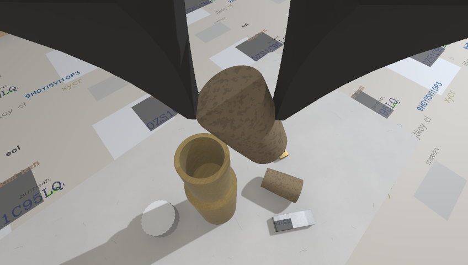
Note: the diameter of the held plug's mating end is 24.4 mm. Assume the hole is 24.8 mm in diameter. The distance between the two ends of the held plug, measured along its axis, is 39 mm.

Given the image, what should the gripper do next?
Tilt the held plug's top 26 deg to the right and 2 deg away from the viewer, pivoting on its tip. Shift the held plug 32 mm to the left. Then slide it straight in.
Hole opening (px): [202, 156]
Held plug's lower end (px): [264, 142]
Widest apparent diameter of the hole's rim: 46 px
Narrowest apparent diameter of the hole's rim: 41 px
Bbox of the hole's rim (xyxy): [179, 137, 224, 178]
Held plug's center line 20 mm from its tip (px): [249, 123]
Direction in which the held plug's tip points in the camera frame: [0.43, 0.42, 0.80]
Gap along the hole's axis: 15 mm
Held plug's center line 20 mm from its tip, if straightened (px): [271, 118]
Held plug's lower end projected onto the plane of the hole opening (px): [260, 155]
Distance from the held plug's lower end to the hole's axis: 32 mm
